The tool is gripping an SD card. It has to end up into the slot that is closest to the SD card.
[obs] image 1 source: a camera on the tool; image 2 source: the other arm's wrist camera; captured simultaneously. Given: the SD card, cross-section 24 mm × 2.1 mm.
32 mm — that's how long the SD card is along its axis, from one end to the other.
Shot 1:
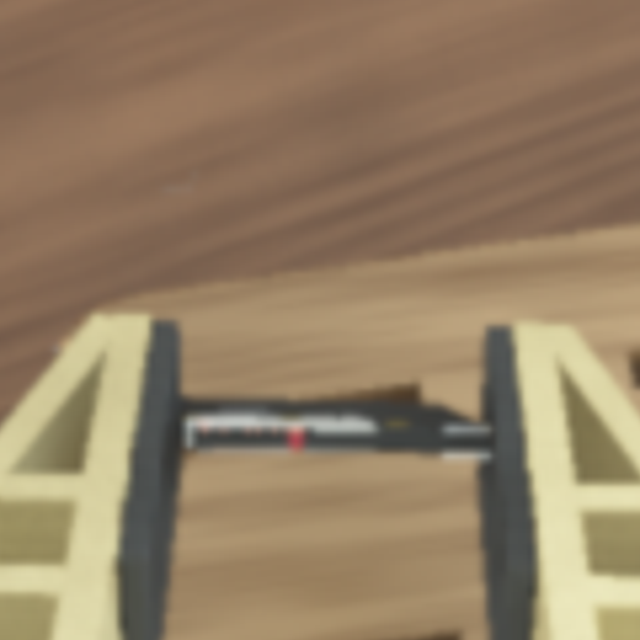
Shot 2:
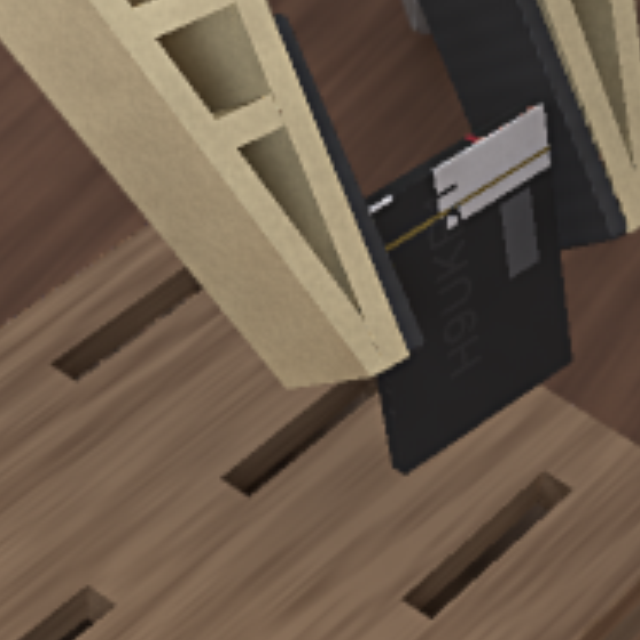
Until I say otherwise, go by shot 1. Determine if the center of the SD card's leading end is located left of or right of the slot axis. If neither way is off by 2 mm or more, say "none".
none
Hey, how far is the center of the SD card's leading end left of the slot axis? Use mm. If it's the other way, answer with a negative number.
-1.6
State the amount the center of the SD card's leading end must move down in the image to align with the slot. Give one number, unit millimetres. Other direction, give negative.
-2.7
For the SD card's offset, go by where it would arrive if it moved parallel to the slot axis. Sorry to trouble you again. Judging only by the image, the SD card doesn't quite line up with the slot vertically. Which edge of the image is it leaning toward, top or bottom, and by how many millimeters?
Bottom, 2.7 mm
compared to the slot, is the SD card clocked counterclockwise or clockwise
clockwise
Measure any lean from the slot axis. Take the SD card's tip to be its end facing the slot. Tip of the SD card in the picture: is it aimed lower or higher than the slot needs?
higher
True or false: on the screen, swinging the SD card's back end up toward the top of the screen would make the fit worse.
False
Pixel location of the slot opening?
x=294, y=419
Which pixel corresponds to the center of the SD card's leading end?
x=309, y=410
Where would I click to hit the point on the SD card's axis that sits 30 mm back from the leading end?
x=338, y=437
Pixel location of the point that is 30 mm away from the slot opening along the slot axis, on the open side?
x=291, y=354
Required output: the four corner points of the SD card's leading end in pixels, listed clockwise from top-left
x=178, y=395, x=439, y=402, x=439, y=425, x=177, y=418
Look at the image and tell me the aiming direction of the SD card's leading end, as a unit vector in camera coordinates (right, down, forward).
[-0.10, -0.03, 0.99]
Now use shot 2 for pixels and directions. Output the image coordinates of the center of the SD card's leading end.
x=484, y=415
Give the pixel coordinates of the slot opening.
x=489, y=543
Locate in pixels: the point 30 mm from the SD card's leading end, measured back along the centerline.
x=449, y=172
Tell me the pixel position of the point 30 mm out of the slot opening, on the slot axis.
x=529, y=346
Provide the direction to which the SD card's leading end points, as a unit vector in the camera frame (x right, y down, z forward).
[0.12, 0.75, 0.65]
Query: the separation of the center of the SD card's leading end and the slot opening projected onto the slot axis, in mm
18.8 mm
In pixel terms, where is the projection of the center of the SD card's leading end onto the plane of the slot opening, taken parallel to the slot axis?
x=461, y=534
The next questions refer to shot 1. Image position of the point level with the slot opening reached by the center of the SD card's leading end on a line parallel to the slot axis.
x=310, y=447
